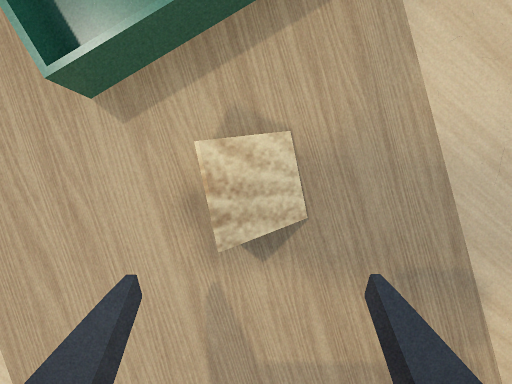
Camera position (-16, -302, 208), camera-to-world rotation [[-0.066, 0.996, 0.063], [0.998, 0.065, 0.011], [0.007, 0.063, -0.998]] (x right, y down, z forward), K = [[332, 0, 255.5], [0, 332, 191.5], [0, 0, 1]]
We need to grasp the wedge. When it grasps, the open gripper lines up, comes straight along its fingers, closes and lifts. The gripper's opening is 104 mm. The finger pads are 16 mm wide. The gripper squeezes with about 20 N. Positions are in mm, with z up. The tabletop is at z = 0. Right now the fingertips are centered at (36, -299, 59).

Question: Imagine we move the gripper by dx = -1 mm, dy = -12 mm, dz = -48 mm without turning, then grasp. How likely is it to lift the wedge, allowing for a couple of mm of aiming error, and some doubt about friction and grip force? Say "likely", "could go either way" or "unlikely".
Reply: unlikely
